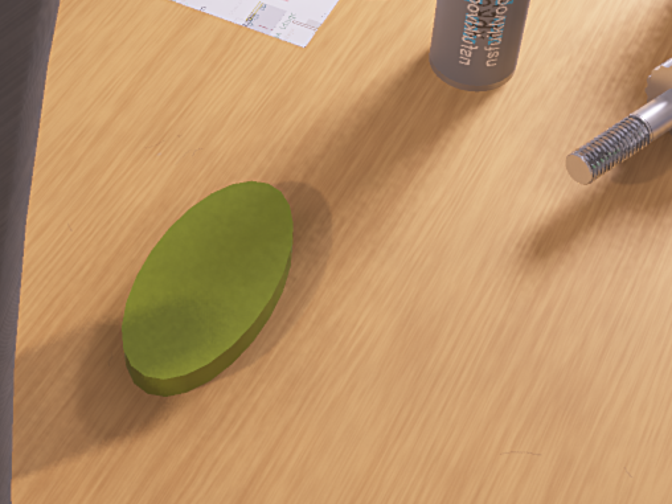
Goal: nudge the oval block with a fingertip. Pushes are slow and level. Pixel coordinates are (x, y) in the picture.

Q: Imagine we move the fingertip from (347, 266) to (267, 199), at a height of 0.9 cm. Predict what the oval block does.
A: It slides, and turns counterclockwise by about 20° (seen from above).
